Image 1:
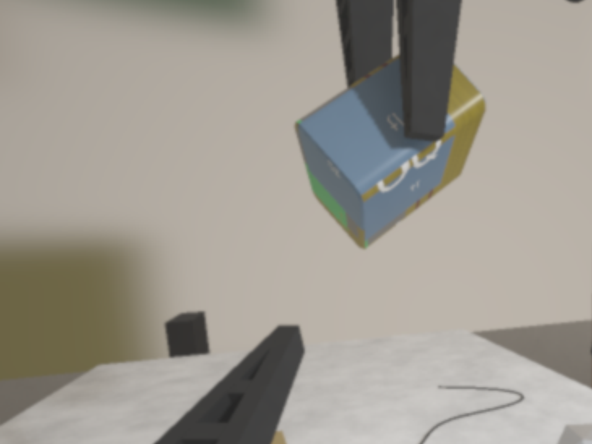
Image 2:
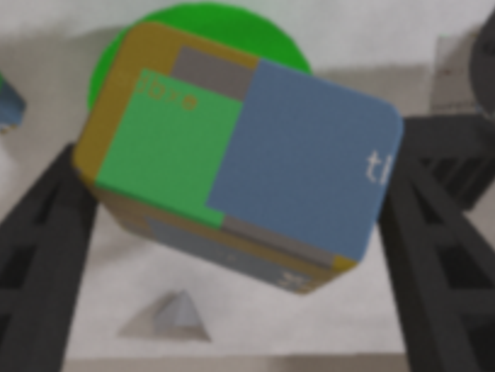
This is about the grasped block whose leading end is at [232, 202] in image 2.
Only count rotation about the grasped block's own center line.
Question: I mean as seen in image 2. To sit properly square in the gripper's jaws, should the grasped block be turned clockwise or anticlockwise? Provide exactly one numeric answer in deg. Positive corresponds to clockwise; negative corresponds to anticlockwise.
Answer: -20
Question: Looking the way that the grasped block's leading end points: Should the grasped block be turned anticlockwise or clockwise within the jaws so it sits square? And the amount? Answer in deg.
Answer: anticlockwise, 20 degrees
